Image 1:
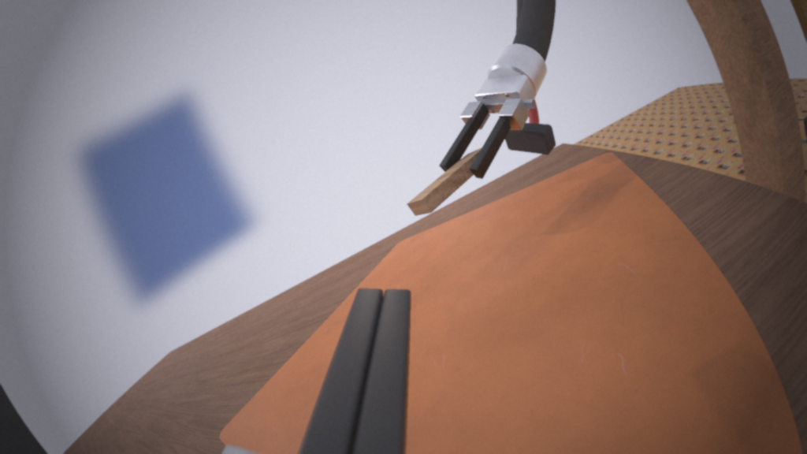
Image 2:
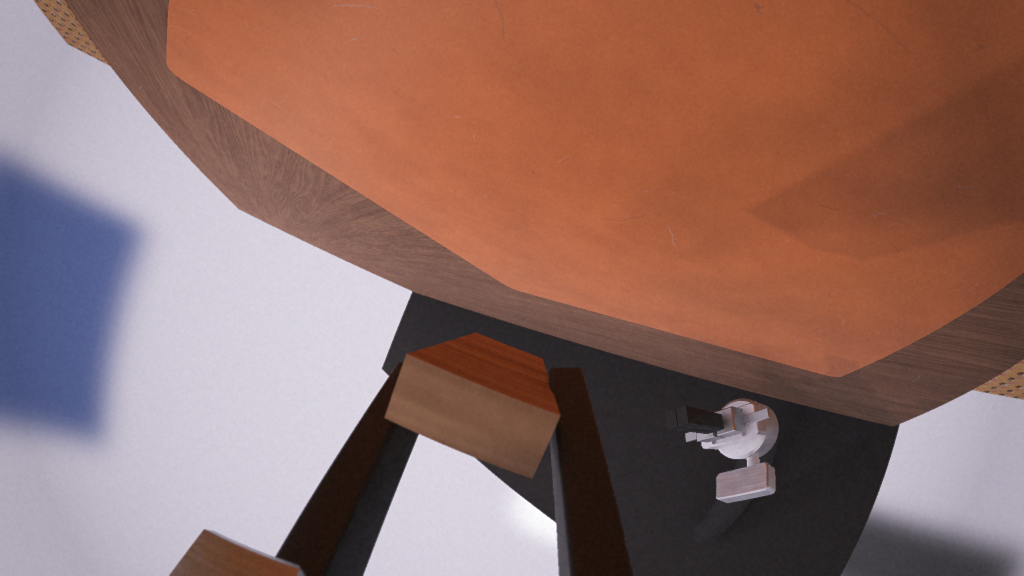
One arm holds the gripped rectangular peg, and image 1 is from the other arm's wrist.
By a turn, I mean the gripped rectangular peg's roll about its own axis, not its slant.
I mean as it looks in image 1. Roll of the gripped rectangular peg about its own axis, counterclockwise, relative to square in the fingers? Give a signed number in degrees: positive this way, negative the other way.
20
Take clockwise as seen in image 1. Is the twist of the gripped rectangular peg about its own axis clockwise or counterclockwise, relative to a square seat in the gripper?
Counterclockwise
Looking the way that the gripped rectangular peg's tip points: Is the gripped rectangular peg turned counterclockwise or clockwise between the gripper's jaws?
Clockwise
